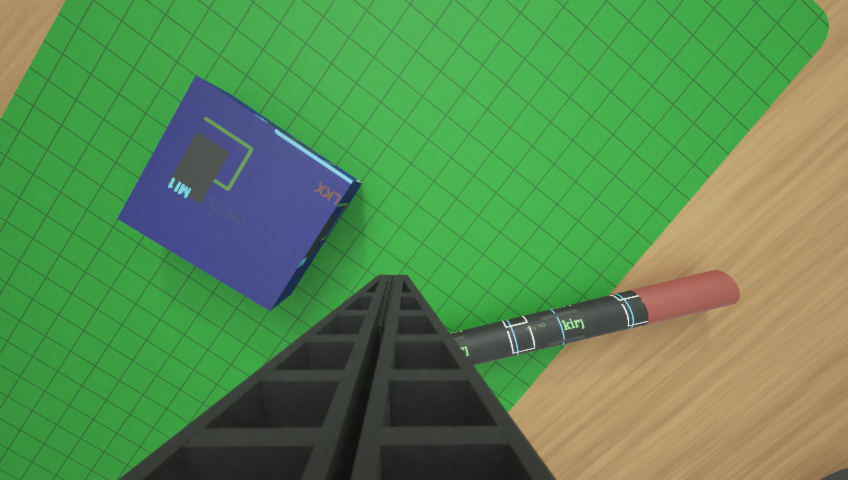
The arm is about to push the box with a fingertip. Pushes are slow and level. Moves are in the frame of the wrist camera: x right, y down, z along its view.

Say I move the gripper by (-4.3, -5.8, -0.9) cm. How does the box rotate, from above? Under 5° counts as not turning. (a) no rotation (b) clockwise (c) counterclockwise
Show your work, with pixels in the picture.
The push goes from (393, 287) to (280, 142).
In the picture, it goes mostly up.
The center of mass is at (249, 199). Projected to the push's height, it's at (243, 199).
The push's line passes right of the center of mass.
Pushing up, right of the center of mass, turns it counterclockwise.
Answer: c

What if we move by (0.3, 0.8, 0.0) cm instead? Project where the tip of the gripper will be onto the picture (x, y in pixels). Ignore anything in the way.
(400, 306)
